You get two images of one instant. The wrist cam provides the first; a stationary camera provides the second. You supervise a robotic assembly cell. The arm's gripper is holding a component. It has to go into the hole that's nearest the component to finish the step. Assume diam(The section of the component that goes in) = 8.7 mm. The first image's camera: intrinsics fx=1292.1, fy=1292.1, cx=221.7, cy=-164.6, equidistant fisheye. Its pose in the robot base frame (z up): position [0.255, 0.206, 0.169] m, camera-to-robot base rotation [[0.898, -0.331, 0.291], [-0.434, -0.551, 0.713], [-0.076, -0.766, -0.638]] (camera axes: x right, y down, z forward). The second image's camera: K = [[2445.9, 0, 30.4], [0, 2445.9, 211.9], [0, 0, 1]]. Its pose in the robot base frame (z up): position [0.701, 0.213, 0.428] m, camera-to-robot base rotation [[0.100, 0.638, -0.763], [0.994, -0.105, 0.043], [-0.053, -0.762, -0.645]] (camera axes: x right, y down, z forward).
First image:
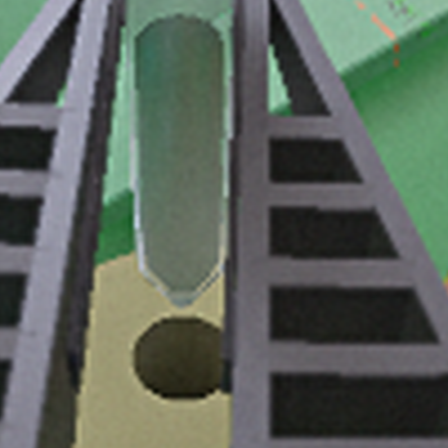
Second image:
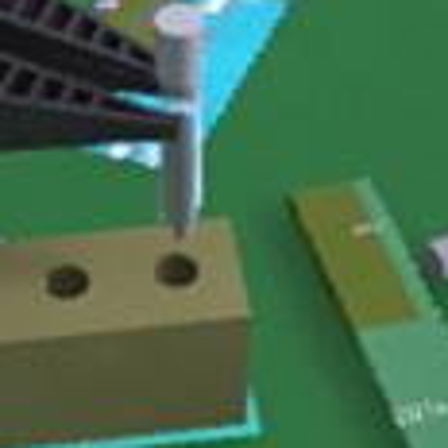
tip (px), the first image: (182, 299)
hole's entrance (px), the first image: (183, 357)
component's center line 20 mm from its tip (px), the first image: (180, 182)
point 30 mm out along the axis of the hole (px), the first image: (181, 195)
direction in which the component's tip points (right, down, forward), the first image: [-0.02, 0.80, 0.60]
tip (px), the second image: (179, 239)
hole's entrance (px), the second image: (175, 270)
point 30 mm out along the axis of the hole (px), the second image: (175, 181)
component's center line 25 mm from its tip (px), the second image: (179, 163)
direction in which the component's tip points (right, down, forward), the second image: [0.04, 0.69, 0.72]
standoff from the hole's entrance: 11 mm
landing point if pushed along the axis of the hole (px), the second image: (178, 271)
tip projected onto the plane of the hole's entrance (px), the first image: (183, 351)
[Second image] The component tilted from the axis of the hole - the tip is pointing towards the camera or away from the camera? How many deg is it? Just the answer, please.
0°
